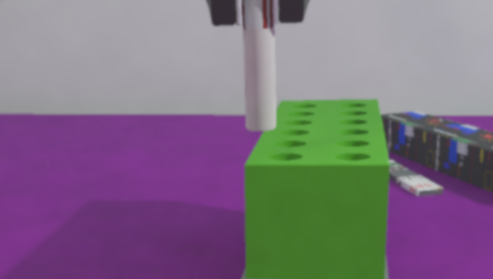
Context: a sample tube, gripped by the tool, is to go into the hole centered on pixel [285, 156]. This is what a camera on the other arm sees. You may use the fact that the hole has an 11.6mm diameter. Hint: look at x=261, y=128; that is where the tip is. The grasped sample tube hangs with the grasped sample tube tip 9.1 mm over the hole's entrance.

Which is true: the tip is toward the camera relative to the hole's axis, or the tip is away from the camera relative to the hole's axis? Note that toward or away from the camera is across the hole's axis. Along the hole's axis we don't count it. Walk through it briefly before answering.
Tip at x=261, y=128, hole at x=285, y=156
Gap along the axis ≈ 9.1 mm
Pushed straight in, it lands at x=261, y=154
Its miss has a component of 2.4 px away from the camera
Scale that way ≈ 0.62 px/mm
Offset = 2.4 / 0.62 = 3.9 mm
Answer: Away
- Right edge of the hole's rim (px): x=302, y=156
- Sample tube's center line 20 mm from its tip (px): x=259, y=68
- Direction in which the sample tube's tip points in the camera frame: [0.07, 0.93, 0.36]
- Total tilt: 2°
